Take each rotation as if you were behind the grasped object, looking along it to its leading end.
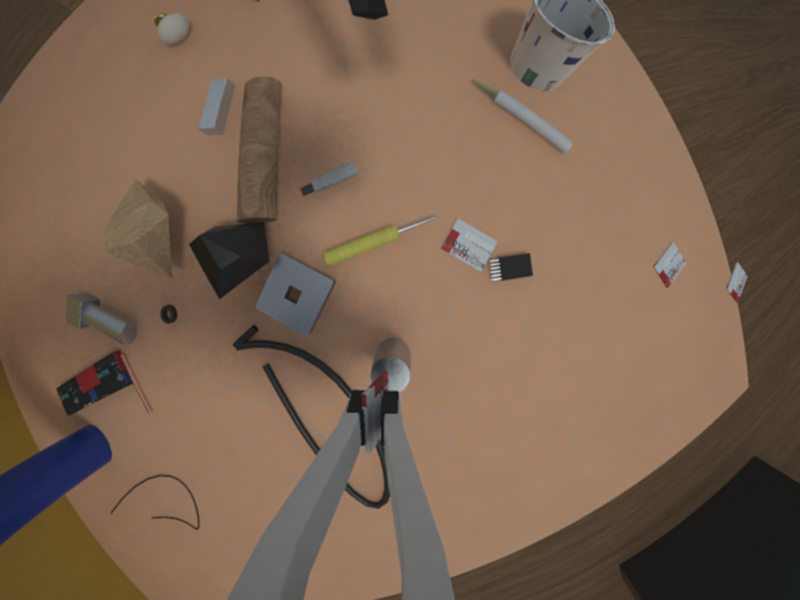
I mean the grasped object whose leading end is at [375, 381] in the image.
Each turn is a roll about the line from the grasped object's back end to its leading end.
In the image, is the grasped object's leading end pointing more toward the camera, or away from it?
Toward
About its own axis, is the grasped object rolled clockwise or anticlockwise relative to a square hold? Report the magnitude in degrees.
19 deg anticlockwise
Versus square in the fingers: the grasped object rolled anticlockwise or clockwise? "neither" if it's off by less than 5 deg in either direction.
Anticlockwise
